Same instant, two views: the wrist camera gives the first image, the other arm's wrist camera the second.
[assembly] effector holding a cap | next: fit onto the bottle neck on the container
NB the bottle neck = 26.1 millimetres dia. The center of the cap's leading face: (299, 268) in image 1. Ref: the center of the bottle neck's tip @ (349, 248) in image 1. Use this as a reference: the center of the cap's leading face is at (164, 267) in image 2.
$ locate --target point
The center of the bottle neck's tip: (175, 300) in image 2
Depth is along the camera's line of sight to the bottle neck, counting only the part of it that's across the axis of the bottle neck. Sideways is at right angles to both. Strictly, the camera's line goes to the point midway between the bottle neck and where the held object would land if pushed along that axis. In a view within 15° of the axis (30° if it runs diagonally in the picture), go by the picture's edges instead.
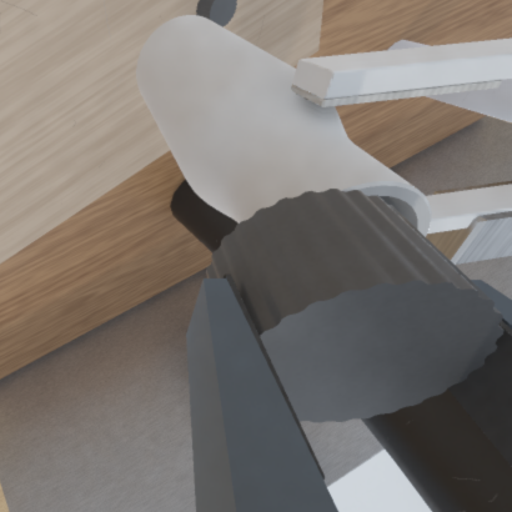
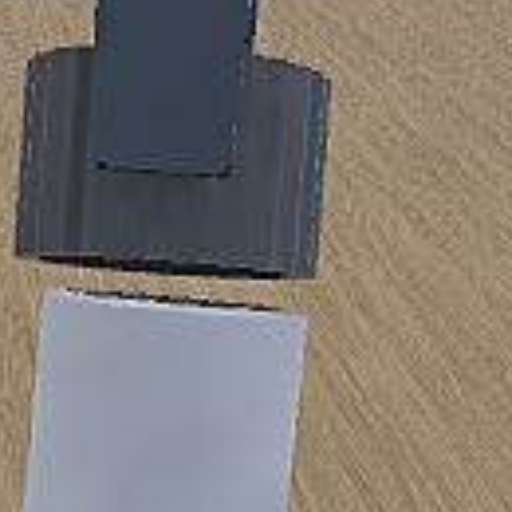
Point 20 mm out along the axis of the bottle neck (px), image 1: (431, 336)
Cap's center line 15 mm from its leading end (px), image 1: (340, 336)
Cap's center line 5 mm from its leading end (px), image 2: (167, 220)
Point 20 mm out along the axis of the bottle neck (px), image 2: (195, 93)
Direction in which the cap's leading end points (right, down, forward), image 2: [-0.07, 1.00, 0.06]
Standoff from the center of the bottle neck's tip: 3.0 mm
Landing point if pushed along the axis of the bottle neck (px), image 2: (161, 296)
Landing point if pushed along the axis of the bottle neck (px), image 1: (291, 257)
